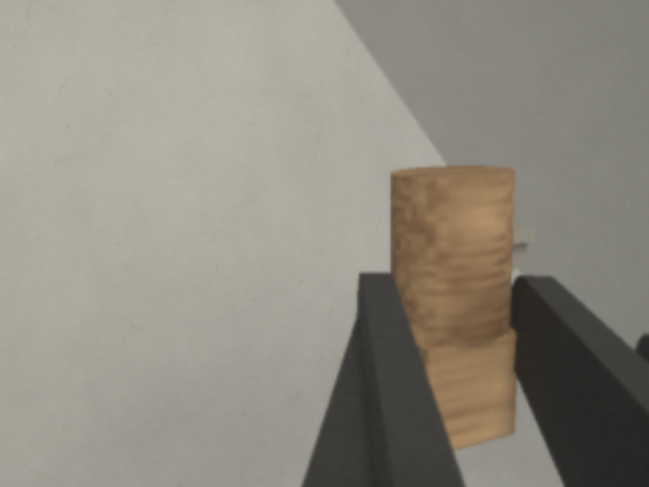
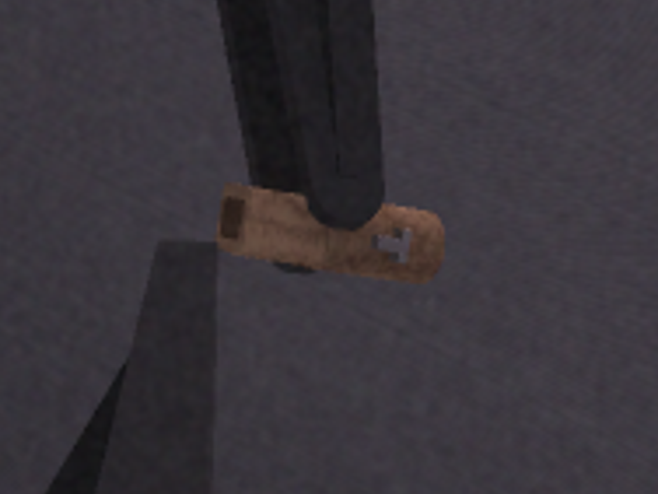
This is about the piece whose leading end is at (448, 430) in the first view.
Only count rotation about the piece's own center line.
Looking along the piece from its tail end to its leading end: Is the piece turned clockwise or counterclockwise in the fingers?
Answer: Counterclockwise
